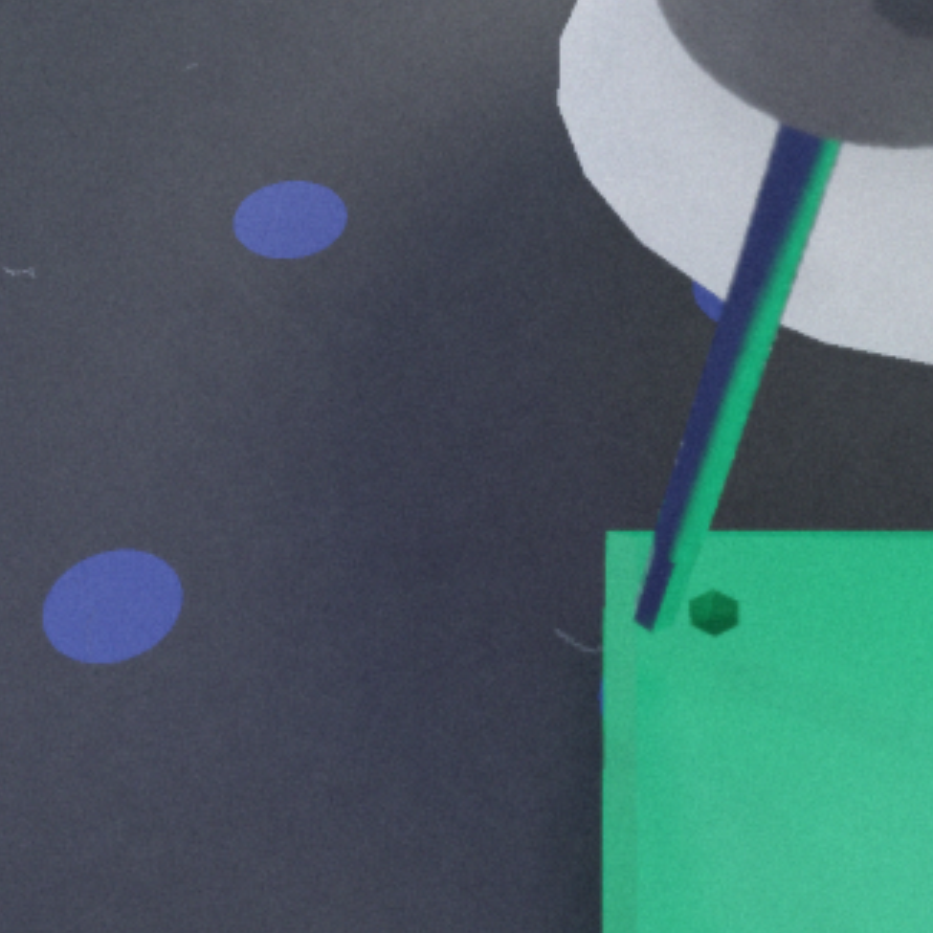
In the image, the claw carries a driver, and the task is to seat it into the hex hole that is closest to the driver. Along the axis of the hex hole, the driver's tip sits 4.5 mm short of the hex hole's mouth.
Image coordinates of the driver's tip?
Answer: (653, 613)
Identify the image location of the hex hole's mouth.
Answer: (714, 612)
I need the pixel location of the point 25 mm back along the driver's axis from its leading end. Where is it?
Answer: (720, 409)
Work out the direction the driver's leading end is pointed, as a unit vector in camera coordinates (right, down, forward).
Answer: [-0.19, 0.59, 0.79]
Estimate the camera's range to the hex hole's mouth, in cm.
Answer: 12.8 cm
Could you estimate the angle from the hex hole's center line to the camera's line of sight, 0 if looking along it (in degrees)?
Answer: 33
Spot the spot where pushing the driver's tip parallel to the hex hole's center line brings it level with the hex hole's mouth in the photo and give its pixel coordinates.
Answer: (651, 650)
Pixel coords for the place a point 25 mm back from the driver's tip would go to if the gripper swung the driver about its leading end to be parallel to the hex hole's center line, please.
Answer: (667, 363)
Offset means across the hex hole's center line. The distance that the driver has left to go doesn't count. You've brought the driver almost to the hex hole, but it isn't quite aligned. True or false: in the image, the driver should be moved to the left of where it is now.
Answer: False
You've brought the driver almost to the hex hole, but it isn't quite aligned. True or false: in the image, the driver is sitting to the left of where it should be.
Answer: True
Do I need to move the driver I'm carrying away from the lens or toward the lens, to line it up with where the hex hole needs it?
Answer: I need to move it away from the lens.
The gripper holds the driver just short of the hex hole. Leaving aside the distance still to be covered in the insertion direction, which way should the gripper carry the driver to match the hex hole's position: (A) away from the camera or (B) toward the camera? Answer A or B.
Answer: A
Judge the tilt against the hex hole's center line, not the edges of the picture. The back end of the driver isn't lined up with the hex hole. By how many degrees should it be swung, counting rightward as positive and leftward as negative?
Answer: -7°
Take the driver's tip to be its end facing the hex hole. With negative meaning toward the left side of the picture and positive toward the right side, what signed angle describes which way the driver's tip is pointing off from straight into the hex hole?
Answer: -7°
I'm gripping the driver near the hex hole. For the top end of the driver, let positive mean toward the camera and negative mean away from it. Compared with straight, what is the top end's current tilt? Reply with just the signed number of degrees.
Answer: 6
